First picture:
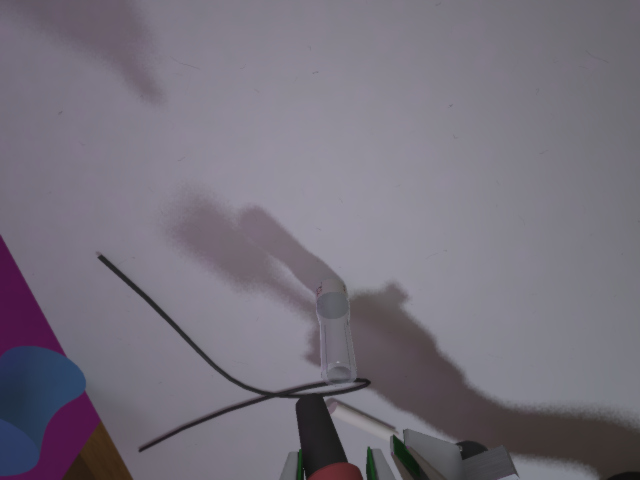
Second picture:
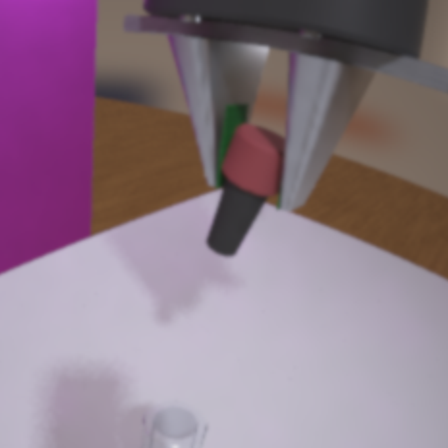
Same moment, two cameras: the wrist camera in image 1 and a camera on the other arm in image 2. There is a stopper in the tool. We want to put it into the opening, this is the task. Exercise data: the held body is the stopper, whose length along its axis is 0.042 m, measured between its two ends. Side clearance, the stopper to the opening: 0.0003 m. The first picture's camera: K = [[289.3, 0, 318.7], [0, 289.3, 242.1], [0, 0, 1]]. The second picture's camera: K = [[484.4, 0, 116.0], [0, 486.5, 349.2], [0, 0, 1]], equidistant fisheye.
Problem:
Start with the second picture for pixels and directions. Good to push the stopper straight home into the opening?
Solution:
Not yet. Tilt the stopper's rear end 12.5 degrees left and 7.4 degrees farther from the camera, pivoting on its tip. Shift the stopper 4.8 mm left and 41.0 mm closer to the camera. Then guide it straight in.
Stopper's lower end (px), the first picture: x=309, y=403
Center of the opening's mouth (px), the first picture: x=339, y=375
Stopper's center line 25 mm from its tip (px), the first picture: x=328, y=475
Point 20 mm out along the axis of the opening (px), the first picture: x=342, y=407
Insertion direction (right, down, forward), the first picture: [-0.02, -0.43, 0.90]
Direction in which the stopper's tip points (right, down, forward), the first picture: [-0.27, -0.42, 0.87]
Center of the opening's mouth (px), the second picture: x=175, y=422
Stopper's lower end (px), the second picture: x=221, y=246
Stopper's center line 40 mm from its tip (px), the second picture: x=266, y=142
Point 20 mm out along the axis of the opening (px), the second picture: x=183, y=375
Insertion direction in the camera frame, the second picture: [-0.04, 0.79, 0.61]
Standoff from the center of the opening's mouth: 44.2 mm
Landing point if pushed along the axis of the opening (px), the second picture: x=203, y=350
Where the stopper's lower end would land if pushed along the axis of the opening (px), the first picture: x=310, y=324
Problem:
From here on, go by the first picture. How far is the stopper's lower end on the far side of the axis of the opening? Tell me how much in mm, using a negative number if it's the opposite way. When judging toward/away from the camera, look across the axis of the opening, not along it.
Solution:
-38.7
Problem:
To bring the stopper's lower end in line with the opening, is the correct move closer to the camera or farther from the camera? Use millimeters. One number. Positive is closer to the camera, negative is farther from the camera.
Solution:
-38.7
